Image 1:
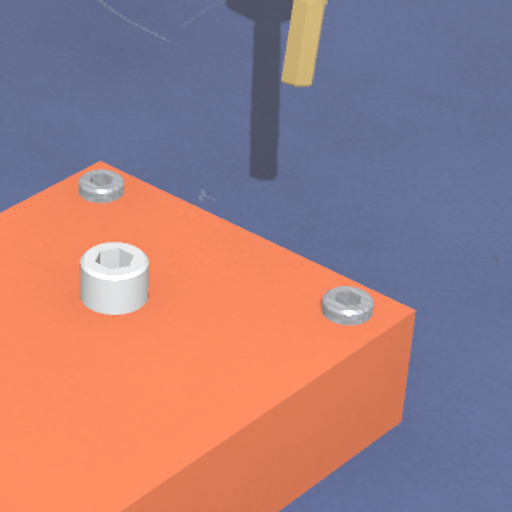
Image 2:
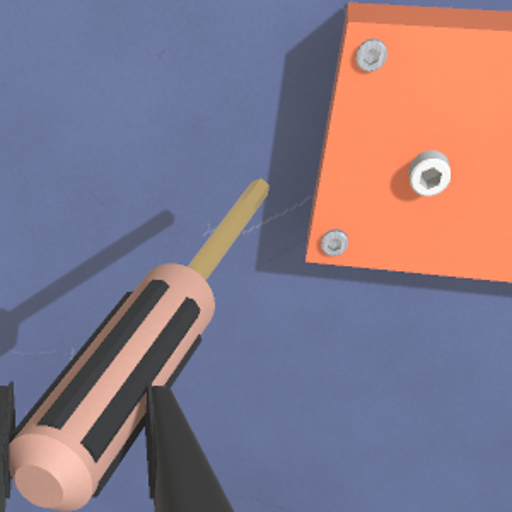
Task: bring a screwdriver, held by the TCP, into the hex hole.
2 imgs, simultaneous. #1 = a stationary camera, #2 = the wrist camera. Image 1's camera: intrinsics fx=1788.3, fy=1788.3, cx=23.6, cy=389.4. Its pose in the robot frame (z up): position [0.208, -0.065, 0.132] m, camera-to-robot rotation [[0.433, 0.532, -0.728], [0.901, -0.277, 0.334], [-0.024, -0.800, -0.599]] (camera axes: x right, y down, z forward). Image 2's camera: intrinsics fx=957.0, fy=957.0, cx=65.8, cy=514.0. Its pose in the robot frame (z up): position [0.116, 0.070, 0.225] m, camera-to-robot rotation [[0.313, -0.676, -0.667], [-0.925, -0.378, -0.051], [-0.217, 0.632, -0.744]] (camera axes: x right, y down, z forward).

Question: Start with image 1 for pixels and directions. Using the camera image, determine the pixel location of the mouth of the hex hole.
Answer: (114, 258)
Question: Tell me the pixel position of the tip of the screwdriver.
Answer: (296, 83)
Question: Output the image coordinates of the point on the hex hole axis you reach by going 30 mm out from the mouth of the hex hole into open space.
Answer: (116, 15)
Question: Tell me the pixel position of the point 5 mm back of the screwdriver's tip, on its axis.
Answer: (303, 42)
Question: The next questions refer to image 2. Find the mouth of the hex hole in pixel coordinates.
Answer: (430, 178)
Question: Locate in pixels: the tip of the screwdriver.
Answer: (260, 187)
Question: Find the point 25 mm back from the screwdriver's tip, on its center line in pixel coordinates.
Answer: (218, 243)
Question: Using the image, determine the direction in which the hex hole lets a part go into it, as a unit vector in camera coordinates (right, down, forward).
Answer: [0.22, -0.63, 0.74]
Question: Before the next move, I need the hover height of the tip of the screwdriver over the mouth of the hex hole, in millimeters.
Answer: 9
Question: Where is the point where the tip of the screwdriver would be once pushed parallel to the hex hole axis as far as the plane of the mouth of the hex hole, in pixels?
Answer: (263, 171)
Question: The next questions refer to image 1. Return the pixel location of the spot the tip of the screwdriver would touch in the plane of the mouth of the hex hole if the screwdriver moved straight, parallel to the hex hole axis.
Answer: (291, 149)
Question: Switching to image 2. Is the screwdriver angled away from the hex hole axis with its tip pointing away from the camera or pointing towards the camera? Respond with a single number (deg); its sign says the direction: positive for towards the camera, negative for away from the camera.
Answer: +2
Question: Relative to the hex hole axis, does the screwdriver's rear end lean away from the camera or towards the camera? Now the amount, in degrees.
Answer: 2° away
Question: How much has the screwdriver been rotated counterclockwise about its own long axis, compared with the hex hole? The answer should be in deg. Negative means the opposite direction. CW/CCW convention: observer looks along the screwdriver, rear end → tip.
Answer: 0
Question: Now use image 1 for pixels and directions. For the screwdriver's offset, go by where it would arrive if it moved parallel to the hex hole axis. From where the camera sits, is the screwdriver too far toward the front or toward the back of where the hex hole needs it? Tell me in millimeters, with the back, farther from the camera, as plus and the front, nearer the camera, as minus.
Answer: +27 mm
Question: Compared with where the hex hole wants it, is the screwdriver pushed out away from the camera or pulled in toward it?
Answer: Pushed out
